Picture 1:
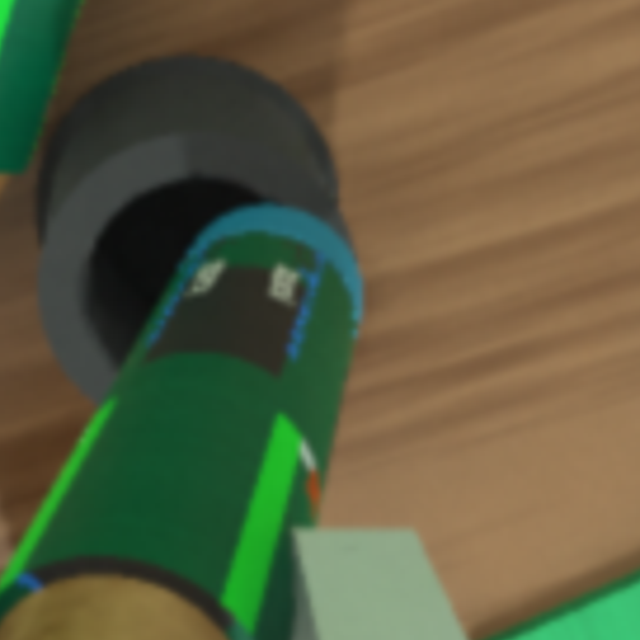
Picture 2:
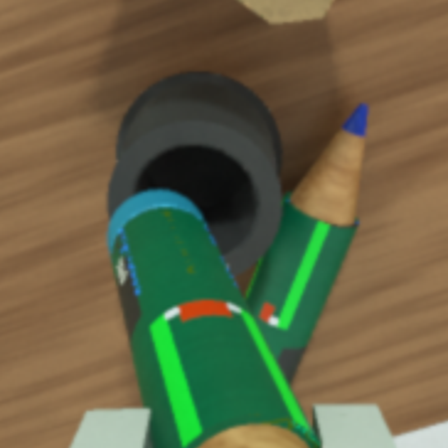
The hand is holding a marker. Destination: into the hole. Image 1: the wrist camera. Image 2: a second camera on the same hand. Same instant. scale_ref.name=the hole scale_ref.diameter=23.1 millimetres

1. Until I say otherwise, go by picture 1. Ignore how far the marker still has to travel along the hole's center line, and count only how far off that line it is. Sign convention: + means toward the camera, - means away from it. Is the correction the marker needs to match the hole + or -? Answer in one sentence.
The correction is -.
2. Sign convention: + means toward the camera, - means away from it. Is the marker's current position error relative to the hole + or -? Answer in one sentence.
The error is +.
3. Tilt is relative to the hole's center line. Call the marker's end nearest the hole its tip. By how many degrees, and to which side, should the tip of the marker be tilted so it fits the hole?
12° to the left
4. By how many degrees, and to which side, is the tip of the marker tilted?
12° to the right
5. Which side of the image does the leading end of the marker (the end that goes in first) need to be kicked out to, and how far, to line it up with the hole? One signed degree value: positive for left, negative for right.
12°
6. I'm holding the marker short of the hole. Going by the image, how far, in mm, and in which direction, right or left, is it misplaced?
7 mm, right
